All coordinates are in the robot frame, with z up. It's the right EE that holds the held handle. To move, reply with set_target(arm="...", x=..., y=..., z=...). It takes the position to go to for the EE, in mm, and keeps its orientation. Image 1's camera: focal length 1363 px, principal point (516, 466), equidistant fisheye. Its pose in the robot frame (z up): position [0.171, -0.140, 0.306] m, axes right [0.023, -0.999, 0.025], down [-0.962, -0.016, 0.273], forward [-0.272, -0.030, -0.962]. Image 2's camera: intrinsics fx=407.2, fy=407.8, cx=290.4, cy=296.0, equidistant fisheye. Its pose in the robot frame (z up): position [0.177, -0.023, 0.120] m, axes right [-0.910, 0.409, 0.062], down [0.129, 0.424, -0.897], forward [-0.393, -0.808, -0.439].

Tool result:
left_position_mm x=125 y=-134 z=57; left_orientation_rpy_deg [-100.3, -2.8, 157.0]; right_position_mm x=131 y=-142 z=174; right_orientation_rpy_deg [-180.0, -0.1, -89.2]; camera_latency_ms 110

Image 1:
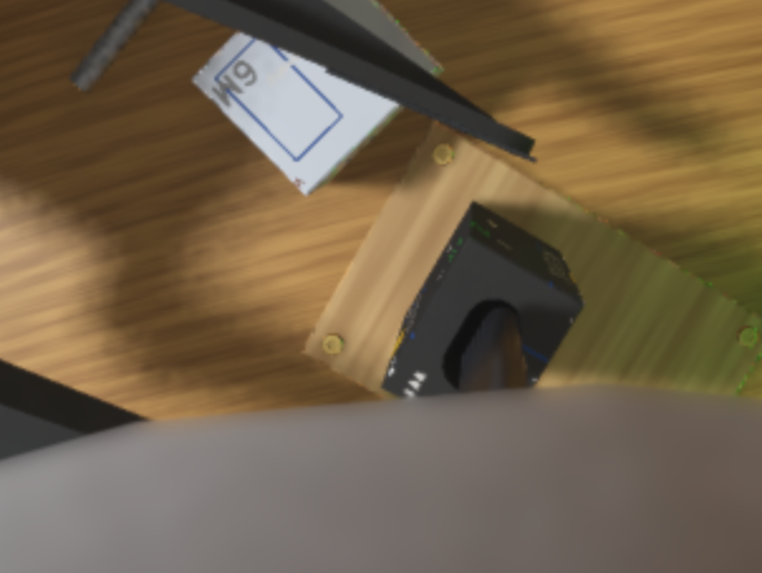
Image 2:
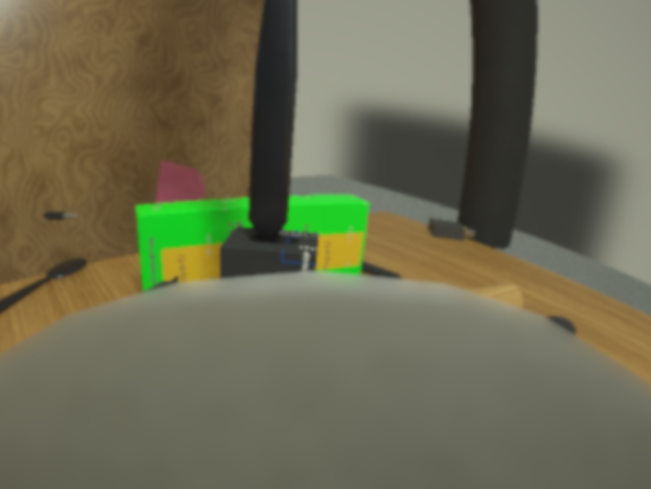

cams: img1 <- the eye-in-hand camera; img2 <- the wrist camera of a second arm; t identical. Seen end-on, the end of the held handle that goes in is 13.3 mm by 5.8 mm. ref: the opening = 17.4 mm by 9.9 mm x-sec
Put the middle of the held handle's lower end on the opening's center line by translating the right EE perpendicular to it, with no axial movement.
set_target(arm="right", x=129, y=-141, z=174)
